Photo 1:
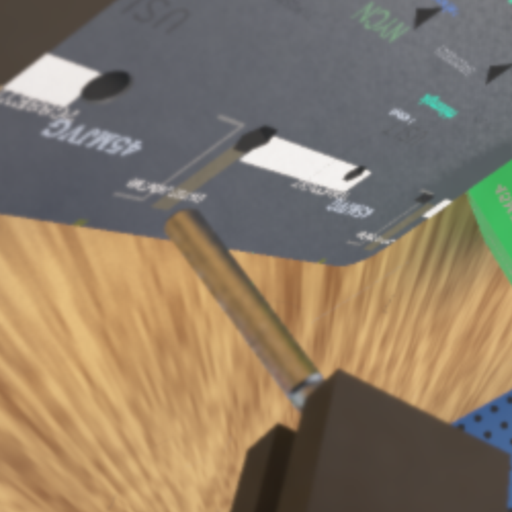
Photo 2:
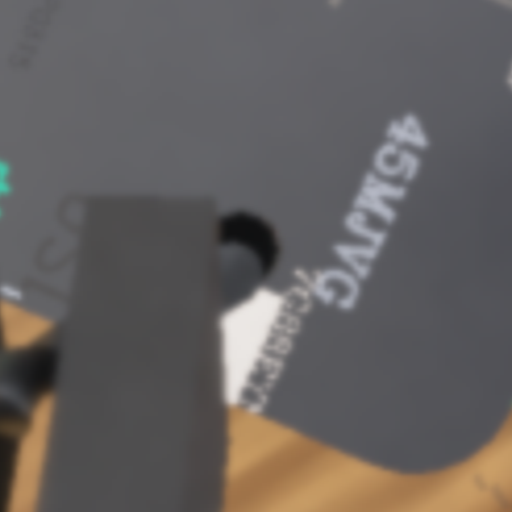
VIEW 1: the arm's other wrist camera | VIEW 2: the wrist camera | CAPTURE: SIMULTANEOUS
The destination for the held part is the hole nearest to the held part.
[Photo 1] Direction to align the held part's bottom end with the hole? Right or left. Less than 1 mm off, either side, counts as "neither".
neither
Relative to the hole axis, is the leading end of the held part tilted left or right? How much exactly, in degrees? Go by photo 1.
Left, 6°
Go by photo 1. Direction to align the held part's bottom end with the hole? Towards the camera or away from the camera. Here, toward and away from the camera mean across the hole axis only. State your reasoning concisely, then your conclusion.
Leading end at [180, 218], hole at [107, 87]
Gap along the axis ≈ 16.9 mm
Pushed straight in, it lands at [107, 92]
Its miss has a component of 4.0 px away from the camera
Scale that way ≈ 4.87 px/mm
Offset = 4.0 / 4.87 = 0.8 mm
=> Towards
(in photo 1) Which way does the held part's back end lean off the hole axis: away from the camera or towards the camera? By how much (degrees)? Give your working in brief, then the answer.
If it were straight, the held part would be seen about 67° from end-on
It's seen about 61° from end-on
Its back end leans 67 - 61 = 6° towards the camera, so its leading end points away from the camera
=> Towards, 6°
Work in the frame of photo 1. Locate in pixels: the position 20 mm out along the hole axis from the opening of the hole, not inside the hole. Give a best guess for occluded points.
[195, 239]
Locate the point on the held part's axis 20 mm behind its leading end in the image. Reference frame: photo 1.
[284, 359]
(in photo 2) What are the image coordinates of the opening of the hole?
[240, 249]
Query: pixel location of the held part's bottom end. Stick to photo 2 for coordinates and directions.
[233, 274]
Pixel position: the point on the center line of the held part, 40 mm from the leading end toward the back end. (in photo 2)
[38, 379]
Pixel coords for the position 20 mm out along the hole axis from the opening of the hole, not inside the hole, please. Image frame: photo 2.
[217, 286]
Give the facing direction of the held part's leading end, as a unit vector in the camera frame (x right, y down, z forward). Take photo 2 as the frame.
[0.07, -0.02, 1.00]
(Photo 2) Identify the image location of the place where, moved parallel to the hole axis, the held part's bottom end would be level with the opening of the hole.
[251, 245]
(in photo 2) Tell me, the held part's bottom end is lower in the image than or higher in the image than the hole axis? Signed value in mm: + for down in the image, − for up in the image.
-0.3
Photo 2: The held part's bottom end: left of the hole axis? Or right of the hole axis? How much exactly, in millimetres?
Right, 0.8 mm
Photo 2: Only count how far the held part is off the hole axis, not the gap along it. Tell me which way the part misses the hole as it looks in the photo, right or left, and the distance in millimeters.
Right, 0.8 millimeters
